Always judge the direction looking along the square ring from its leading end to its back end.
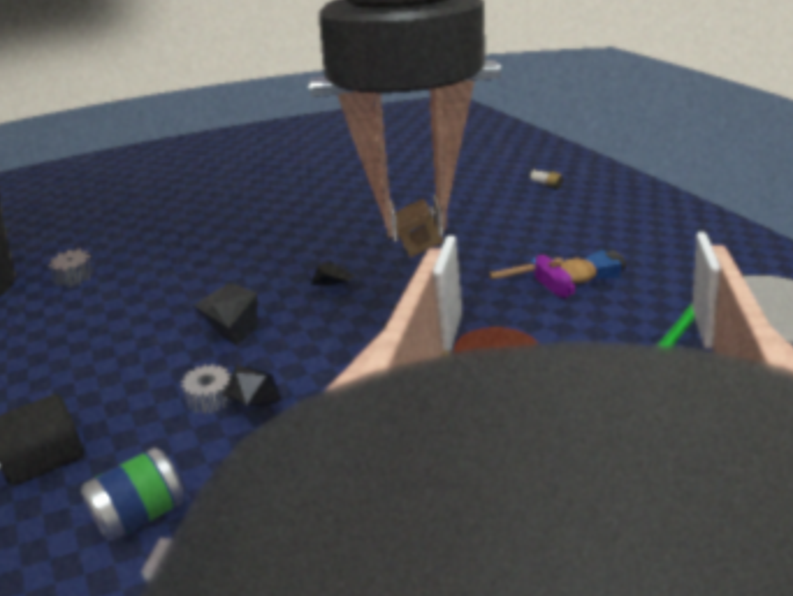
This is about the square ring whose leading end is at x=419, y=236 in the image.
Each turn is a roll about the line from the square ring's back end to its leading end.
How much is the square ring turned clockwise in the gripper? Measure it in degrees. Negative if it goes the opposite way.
-20
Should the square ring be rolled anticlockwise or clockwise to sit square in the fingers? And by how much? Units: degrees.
20 degrees clockwise
